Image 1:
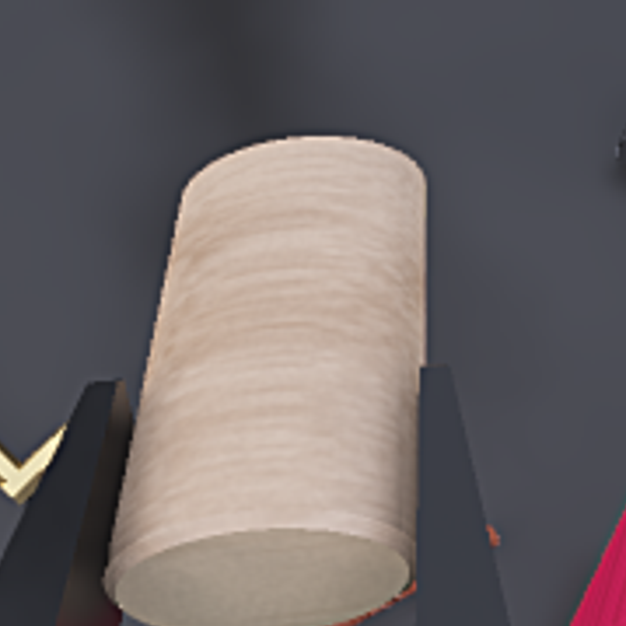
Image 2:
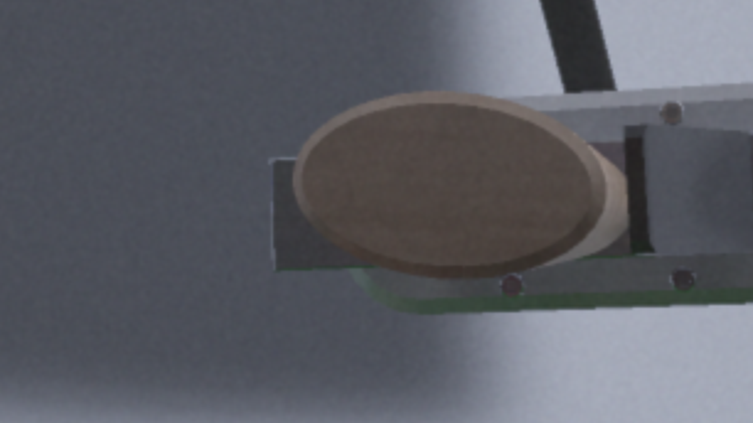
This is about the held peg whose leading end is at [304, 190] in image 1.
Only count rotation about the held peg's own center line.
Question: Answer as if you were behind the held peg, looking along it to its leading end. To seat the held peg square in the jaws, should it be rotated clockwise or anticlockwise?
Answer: clockwise
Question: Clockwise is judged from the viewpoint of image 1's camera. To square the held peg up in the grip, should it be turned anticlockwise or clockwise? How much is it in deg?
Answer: clockwise, 6.3°
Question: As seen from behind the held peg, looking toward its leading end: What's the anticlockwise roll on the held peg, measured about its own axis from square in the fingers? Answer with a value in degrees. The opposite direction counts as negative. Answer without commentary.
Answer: 6.3
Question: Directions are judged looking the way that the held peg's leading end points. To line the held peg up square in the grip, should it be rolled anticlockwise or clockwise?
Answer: clockwise
